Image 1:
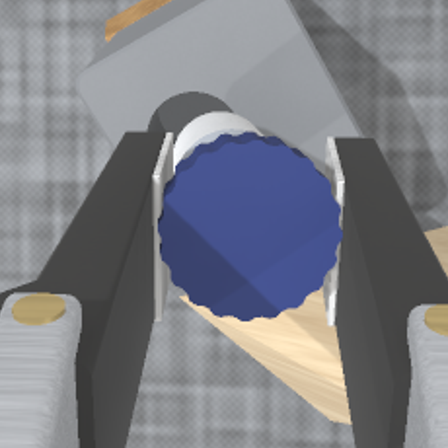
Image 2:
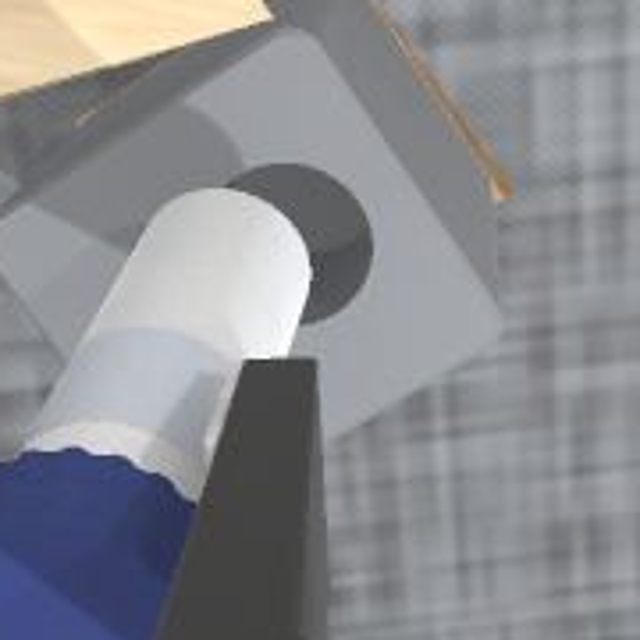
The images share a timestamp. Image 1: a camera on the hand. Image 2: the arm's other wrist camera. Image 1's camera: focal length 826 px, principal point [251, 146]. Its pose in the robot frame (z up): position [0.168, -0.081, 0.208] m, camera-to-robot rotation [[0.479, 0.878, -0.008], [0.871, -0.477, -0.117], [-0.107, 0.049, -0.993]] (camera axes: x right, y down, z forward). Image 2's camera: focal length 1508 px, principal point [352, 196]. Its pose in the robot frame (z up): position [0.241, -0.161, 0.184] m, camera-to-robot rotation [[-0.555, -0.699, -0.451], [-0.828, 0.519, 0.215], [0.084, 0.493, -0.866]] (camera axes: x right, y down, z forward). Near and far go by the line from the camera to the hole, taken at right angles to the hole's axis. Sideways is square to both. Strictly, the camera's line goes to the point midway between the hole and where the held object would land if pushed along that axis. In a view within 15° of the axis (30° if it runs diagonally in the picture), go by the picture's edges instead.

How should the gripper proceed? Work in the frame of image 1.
Tilt the grasped tube's rear end 4 deg left and 9 deg away from the camera, pivoting on its tip. Move the grasped tube 5.9 mm left and 1.0 mm towards the camera. Then slide it straight in.
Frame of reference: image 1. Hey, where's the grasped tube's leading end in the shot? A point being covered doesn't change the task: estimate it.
[219, 158]
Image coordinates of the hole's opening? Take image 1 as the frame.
[194, 138]
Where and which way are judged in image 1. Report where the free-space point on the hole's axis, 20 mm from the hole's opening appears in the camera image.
[190, 165]
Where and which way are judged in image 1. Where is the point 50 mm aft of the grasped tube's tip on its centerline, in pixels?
[241, 209]
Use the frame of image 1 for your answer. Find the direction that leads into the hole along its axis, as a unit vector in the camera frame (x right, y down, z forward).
[-0.02, -0.28, 0.96]
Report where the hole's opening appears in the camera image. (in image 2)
[286, 246]
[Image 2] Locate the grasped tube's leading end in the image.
[226, 263]
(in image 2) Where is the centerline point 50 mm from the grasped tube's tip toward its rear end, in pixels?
[103, 538]
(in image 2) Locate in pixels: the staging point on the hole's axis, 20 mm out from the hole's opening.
[266, 305]
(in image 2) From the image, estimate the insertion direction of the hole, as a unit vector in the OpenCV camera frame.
[0.07, -0.29, 0.95]
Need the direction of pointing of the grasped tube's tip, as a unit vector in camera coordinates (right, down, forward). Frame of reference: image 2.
[0.13, -0.43, 0.89]
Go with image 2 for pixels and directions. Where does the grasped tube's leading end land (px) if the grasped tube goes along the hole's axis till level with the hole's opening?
[238, 235]
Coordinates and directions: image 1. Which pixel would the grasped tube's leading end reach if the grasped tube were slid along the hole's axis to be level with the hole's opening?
[220, 145]
